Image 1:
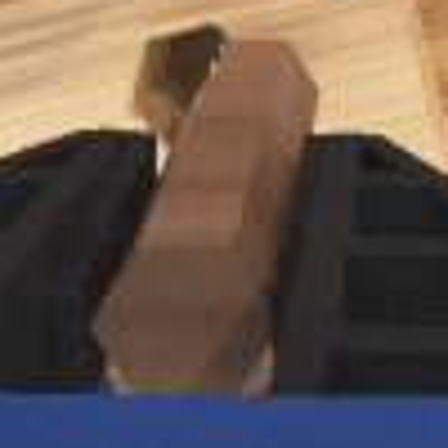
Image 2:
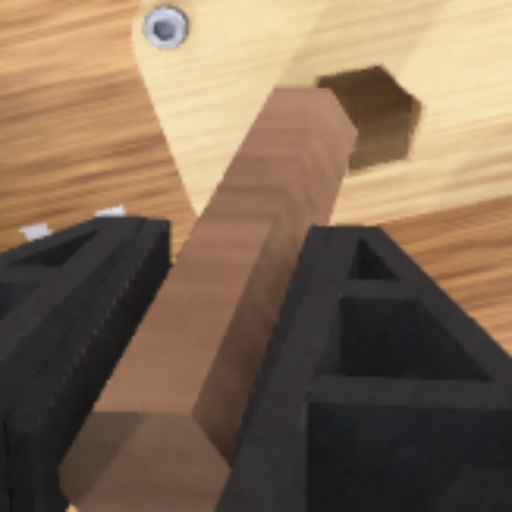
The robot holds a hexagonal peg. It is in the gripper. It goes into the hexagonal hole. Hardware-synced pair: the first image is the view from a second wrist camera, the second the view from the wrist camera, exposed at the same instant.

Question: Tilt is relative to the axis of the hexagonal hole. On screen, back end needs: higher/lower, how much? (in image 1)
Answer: Higher, 2.7°

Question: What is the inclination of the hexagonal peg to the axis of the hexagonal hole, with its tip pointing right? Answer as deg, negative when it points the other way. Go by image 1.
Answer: -2.8

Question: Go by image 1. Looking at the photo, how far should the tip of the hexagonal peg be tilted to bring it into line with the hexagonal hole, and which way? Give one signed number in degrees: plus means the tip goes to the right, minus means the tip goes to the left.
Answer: 2.8°

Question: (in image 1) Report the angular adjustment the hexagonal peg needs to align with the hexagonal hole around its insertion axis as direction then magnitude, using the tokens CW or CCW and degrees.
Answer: CCW 14.5
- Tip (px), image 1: (258, 91)
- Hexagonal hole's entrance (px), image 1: (196, 91)
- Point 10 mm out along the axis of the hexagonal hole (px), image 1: (179, 113)
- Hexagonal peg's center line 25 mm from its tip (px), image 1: (235, 165)
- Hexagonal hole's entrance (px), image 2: (363, 121)
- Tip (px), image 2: (303, 130)
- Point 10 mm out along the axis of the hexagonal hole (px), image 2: (356, 159)
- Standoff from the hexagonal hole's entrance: 0.19 cm
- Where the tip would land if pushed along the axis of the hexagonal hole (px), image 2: (305, 124)
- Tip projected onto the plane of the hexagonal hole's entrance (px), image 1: (260, 87)
